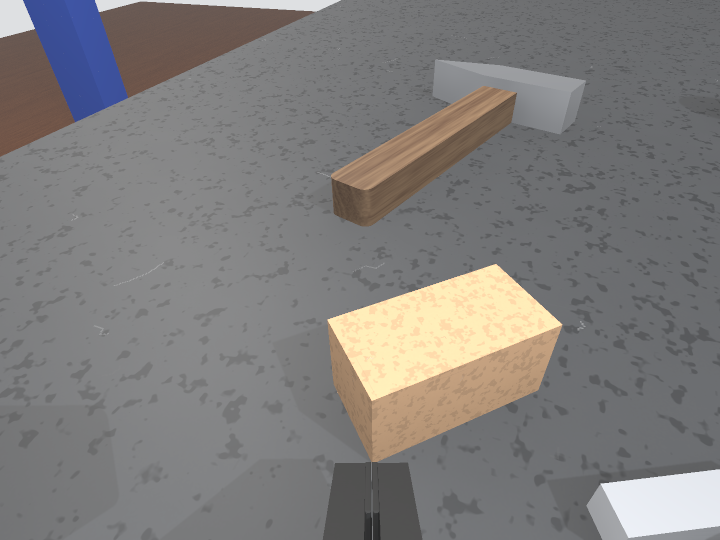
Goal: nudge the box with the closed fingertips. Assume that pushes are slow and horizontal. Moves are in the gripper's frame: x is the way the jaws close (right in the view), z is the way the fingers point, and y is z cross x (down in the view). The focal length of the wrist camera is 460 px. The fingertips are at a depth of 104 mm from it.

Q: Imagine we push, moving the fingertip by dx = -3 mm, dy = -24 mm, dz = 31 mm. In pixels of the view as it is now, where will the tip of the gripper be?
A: [359, 367]

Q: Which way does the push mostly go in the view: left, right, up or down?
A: up

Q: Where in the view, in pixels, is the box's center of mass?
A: [438, 356]

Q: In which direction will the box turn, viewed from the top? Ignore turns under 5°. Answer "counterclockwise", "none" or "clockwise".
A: clockwise
